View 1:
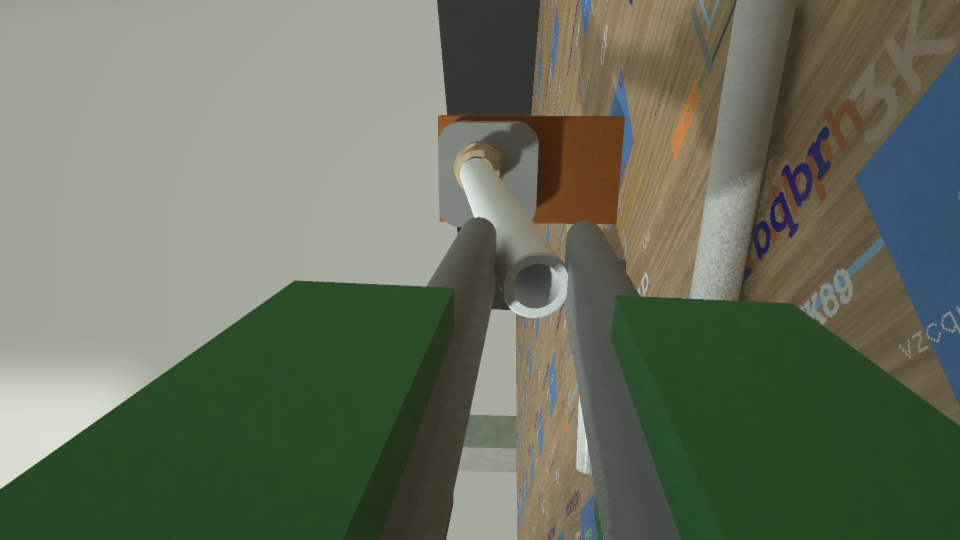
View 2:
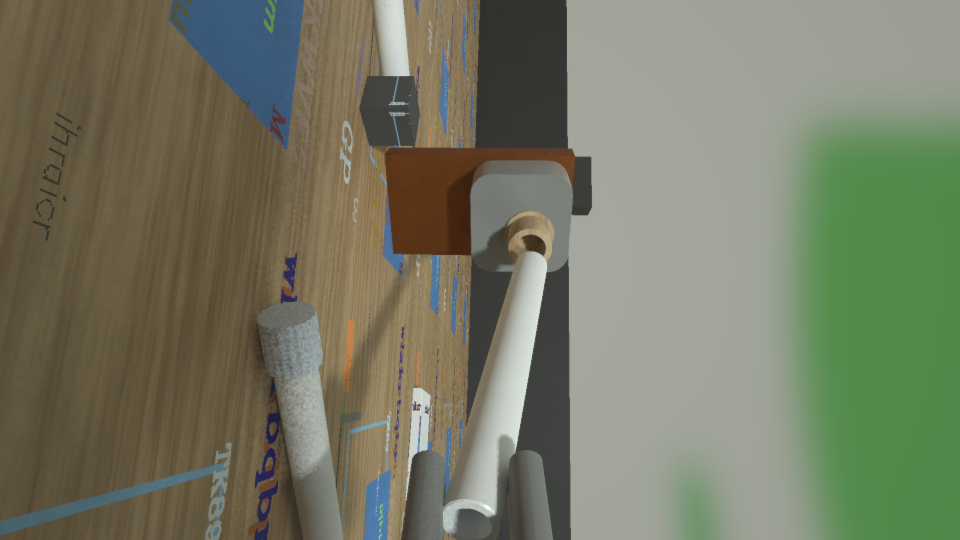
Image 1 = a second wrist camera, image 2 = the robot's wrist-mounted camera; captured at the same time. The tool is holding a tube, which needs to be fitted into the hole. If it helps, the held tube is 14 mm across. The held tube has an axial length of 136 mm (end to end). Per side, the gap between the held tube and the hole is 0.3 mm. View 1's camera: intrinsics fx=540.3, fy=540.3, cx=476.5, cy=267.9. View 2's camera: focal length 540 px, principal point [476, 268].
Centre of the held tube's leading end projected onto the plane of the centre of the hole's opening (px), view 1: [477, 170]
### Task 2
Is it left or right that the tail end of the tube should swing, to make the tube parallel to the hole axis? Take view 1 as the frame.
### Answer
Left
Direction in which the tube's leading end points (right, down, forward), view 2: [0.19, -0.42, 0.89]
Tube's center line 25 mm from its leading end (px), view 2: [525, 291]
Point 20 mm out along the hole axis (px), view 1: [475, 178]
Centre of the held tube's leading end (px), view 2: [531, 265]
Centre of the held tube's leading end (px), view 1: [476, 174]
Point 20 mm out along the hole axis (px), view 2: [531, 268]
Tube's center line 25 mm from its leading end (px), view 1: [481, 184]
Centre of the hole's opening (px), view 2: [530, 248]
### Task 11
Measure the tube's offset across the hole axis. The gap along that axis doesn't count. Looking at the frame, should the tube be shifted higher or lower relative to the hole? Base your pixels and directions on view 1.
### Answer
Lower
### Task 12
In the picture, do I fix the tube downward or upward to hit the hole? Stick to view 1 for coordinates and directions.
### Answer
Fix it downward in the picture.
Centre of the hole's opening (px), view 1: [477, 172]
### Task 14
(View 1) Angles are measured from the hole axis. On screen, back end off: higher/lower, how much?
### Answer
Lower, 2°
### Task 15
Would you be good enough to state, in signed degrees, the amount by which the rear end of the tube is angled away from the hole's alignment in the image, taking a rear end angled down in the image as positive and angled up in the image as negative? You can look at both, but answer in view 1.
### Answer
+2°
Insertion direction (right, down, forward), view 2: [0.06, -0.46, 0.89]
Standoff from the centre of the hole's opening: 15 mm
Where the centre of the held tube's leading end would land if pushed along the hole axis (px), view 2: [530, 250]
